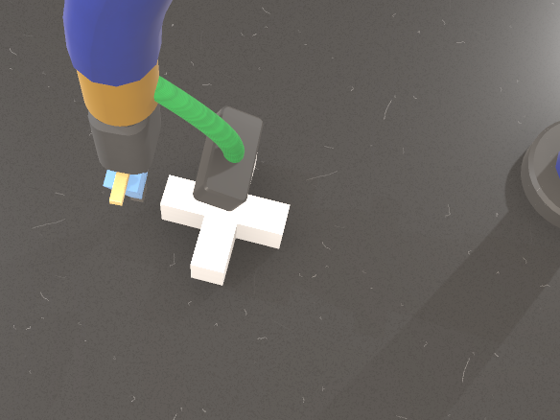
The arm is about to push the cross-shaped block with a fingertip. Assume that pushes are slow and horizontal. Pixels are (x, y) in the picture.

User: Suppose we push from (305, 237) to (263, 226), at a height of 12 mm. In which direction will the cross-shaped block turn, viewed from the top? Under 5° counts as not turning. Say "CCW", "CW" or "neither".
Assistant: neither
